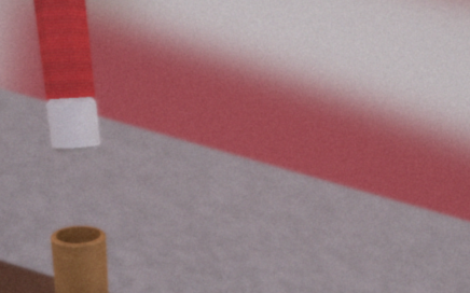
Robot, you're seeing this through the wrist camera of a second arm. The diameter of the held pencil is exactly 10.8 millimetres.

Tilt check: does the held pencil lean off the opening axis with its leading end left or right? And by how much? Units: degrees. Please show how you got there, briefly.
Leading end at (76, 150)
20 mm back along its center line: (65, 54)
If it were straight, that would be at (70, 55)
The difference has a component of 4.7 px left
At about 4.8 px/mm, that's 4.7 / 4.8 = 1.0 mm
Its rear end leans asin(1.0 / 20) = 3° that way, so its leading end points right
Answer: right, 3 degrees
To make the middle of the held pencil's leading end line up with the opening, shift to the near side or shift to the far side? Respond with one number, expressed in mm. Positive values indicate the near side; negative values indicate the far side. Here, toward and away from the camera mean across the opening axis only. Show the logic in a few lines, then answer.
Leading end at (76, 150), opening at (78, 234)
Gap along the axis ≈ 24.5 mm
Pushed straight in, it lands at (83, 249)
Its miss has a component of 15.3 px to the near side
Scale that way ≈ 1.53 px/mm
Offset = 15.3 / 1.53 = 10.0 mm
Answer: -10.0
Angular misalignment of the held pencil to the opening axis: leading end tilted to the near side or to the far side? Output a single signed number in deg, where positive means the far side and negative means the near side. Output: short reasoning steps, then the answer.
If it were straight, the held pencil would be seen about 76° from end-on
It's seen about 85° from end-on
Its rear end leans 85 - 76 = 9° to the far side, so its leading end points to the near side
Answer: -9
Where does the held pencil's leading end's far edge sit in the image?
(76, 148)
